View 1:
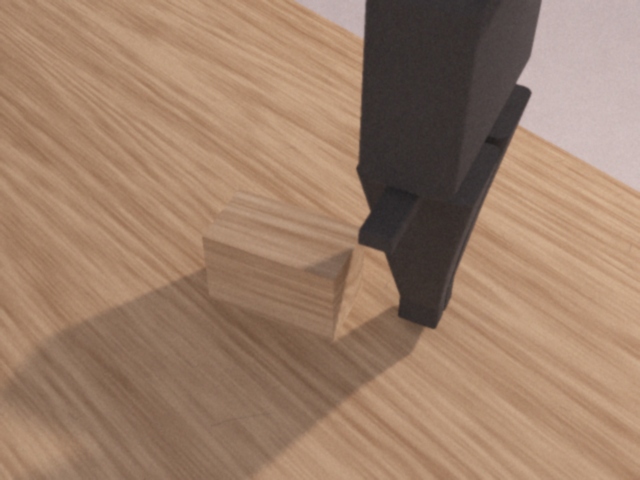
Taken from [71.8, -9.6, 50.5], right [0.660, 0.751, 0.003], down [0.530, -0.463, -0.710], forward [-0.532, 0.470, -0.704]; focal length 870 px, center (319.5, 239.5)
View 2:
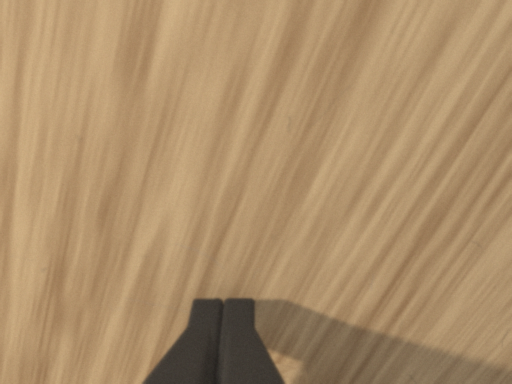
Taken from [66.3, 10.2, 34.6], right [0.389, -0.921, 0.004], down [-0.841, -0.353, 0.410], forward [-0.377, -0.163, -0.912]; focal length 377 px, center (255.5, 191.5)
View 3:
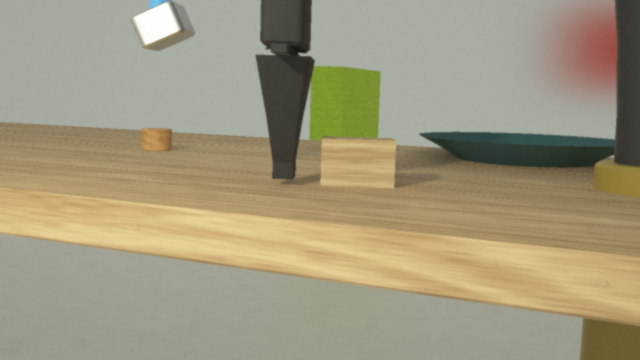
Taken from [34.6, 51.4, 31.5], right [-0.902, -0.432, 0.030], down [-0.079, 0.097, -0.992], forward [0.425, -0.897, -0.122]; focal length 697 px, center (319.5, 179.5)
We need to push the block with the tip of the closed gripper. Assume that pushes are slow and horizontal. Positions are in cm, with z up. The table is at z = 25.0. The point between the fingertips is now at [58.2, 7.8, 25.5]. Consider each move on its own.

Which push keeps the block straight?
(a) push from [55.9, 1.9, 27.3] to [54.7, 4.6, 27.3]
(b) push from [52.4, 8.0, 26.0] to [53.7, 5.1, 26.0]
(b)
